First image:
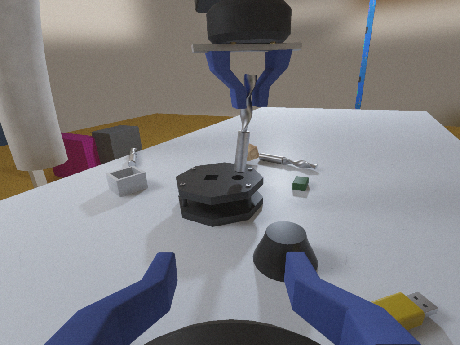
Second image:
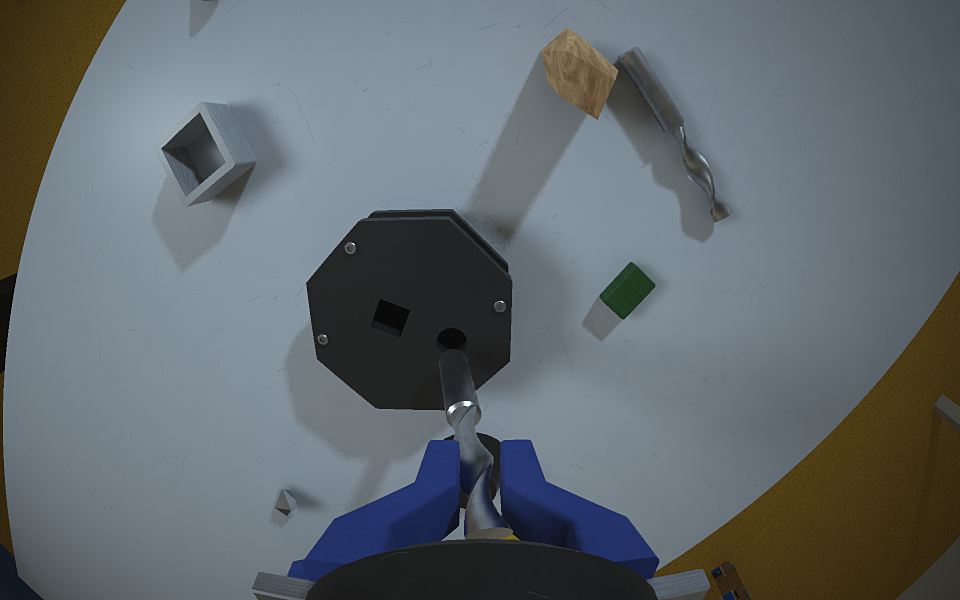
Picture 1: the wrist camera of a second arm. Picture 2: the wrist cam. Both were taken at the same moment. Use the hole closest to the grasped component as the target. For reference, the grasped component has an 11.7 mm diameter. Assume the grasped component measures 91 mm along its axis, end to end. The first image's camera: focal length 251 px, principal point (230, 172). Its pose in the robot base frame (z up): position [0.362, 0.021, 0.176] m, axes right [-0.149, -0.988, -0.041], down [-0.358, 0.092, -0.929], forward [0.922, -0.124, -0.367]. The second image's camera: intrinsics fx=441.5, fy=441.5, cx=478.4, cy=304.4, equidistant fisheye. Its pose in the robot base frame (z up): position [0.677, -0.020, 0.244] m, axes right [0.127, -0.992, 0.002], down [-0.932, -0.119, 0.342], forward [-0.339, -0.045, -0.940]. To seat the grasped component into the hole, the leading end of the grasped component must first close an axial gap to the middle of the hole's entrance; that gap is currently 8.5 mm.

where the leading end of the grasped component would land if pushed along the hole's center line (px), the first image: (239, 178)
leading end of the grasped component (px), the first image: (239, 171)
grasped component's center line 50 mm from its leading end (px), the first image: (245, 121)
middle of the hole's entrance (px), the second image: (451, 342)
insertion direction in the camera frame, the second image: [0.00, -0.34, 0.94]
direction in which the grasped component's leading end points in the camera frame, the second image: [-0.14, -0.34, 0.93]

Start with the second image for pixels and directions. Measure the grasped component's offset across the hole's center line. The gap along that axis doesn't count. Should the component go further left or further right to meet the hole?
left

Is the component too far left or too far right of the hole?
right
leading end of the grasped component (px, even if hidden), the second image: (452, 360)
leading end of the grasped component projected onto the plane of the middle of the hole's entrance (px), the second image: (453, 351)

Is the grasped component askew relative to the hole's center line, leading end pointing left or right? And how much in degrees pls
left, 8 degrees

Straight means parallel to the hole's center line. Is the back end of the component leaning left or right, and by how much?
Right, 8°
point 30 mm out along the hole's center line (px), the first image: (236, 149)

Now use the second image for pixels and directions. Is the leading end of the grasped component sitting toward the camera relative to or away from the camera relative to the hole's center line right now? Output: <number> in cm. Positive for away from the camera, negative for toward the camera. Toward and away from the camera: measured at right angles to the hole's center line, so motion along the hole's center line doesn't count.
0.43
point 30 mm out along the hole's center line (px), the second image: (447, 377)
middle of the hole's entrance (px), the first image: (237, 177)
